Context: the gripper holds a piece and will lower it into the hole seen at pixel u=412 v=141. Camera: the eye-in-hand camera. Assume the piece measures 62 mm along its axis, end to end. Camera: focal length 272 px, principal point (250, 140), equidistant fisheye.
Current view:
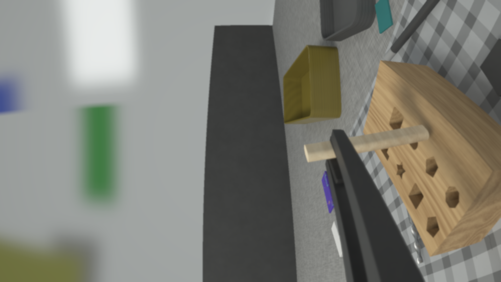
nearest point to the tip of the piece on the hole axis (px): (407, 141)
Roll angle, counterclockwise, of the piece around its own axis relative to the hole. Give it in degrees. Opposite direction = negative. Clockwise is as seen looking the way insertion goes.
0.0
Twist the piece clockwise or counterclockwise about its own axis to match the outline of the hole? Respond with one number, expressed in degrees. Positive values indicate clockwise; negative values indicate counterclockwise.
0.0
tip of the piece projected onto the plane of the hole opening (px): (429, 132)
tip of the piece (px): (424, 132)
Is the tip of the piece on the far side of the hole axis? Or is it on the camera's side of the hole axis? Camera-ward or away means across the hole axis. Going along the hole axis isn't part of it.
camera's side
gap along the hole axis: 3.7 mm
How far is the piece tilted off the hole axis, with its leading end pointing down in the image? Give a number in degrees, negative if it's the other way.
-8.2
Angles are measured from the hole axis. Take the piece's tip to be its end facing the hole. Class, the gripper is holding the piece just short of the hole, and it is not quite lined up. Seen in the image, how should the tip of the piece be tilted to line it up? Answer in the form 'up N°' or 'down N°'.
down 8.2°
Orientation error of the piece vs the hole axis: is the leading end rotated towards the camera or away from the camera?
towards
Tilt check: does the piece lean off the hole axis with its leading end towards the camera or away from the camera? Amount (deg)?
5.4 deg towards
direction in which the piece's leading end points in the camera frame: [0.99, -0.16, -0.06]
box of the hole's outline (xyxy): [407, 133, 417, 149]
